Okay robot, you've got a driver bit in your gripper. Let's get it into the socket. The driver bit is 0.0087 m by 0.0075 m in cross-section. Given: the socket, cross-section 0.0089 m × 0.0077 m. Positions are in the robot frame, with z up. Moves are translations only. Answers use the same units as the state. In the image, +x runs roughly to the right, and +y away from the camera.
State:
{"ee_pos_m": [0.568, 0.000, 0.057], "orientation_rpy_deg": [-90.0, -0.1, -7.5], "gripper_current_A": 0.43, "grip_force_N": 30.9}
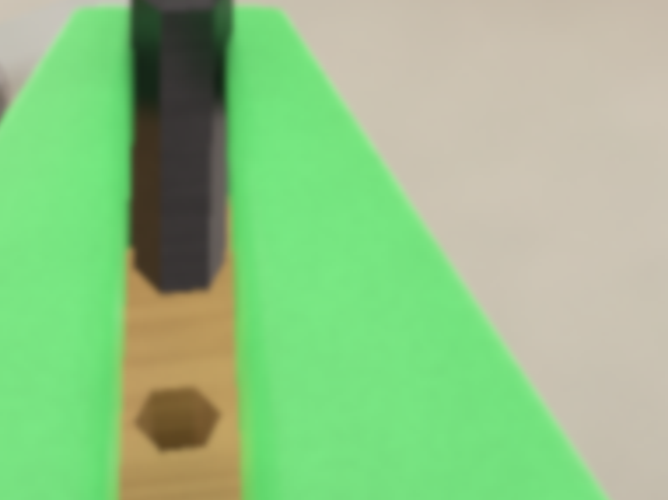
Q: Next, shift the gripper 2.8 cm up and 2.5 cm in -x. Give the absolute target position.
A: [0.543, 0.000, 0.085]
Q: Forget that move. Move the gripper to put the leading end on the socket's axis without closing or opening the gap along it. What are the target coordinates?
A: [0.568, 0.000, 0.057]
